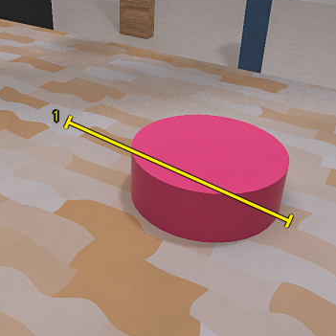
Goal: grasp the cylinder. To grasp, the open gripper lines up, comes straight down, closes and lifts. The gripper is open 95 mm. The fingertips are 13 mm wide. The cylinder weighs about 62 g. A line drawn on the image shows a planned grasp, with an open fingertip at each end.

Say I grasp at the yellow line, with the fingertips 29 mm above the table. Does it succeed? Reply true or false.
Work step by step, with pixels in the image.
Open fingertips: (68, 122) and (289, 221)
Way in: clear.
Between the pads: nothing. They close 7 mm short of it.
Answer: false
